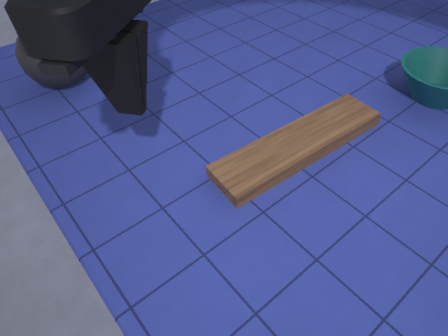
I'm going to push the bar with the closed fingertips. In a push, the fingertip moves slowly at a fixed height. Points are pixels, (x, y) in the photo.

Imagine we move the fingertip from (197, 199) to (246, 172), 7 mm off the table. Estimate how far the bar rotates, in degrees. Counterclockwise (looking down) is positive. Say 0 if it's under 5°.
0
